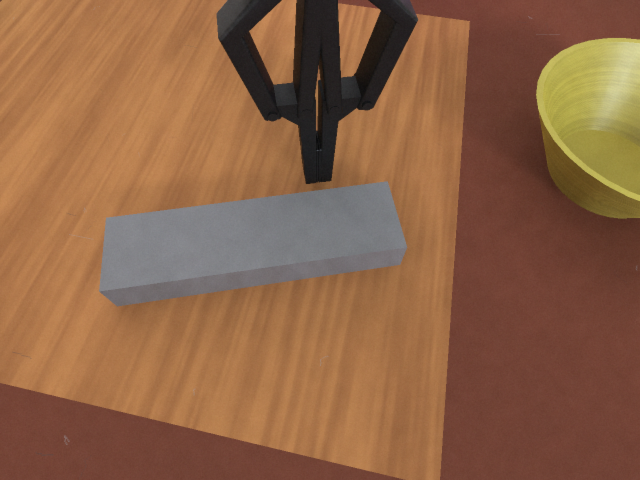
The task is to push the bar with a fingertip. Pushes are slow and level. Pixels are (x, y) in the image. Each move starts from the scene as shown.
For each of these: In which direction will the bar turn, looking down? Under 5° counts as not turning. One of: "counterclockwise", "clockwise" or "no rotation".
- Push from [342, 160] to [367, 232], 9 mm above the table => clockwise
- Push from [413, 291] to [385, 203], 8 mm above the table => counterclockwise
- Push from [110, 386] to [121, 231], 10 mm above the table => clockwise
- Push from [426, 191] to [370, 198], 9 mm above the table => no rotation
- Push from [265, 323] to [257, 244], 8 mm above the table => no rotation
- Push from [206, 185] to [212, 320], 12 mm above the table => counterclockwise
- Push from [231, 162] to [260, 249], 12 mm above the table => no rotation
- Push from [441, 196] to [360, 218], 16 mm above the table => no rotation
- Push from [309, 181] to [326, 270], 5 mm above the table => clockwise
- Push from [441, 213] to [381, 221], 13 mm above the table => no rotation
